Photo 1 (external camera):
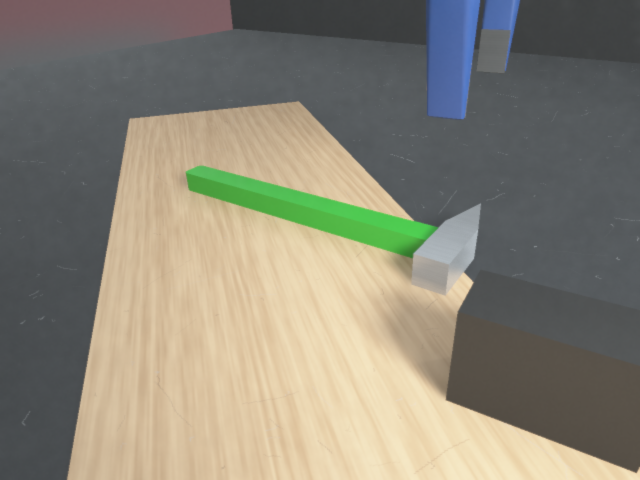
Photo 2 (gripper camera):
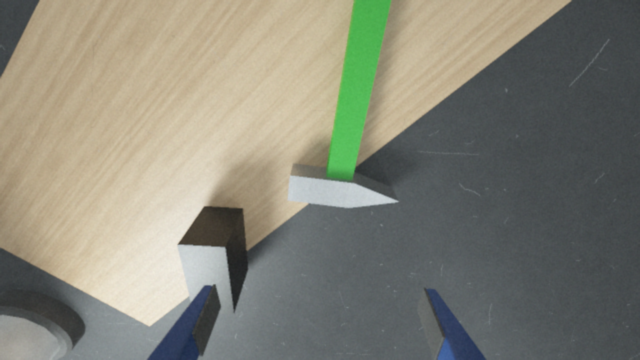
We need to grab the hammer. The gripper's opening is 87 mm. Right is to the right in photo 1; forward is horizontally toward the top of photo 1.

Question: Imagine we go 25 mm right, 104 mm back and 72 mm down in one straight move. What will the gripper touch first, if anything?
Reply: Nothing
